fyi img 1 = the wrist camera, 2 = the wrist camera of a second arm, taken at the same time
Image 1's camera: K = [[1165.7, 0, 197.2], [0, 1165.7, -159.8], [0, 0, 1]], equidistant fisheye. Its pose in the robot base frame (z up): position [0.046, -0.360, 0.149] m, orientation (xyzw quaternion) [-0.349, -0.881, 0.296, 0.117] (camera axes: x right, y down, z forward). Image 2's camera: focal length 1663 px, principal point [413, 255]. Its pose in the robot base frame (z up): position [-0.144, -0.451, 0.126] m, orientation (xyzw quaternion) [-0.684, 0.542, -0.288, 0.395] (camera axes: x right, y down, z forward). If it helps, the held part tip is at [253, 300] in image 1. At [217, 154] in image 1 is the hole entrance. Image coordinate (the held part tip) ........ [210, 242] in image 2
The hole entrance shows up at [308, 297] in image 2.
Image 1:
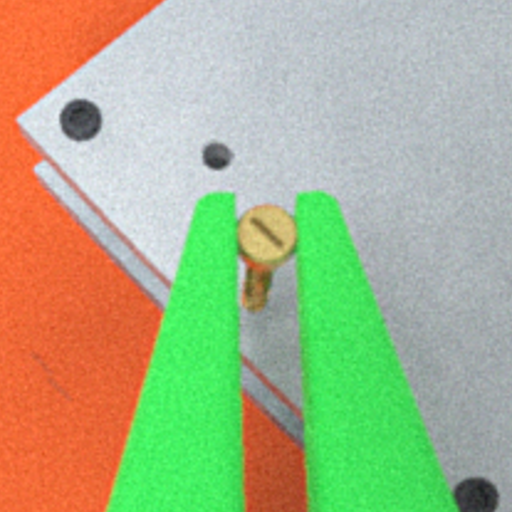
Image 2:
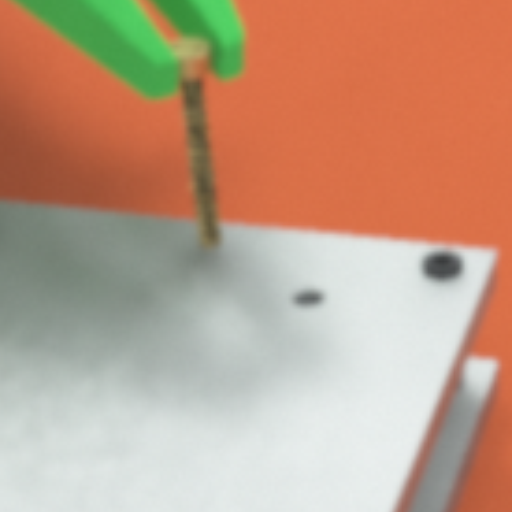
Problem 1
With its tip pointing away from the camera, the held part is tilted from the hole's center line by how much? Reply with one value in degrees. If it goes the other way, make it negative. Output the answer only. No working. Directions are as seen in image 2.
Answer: -1

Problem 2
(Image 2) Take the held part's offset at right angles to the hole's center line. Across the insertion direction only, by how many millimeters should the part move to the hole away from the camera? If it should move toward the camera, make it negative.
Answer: -14.4 mm

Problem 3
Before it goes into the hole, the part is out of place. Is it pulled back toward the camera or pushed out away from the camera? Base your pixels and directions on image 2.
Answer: Pushed out

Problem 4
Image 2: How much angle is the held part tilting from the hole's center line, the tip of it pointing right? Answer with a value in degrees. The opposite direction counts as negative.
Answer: 0
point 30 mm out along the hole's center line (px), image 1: [221, 36]
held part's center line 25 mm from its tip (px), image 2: [187, 56]
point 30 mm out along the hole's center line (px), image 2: [289, 63]
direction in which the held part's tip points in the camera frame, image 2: [0.04, 0.86, 0.51]
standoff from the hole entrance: 0.2 mm
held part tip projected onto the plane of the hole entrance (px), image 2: [211, 243]
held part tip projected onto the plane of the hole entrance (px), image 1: [253, 300]
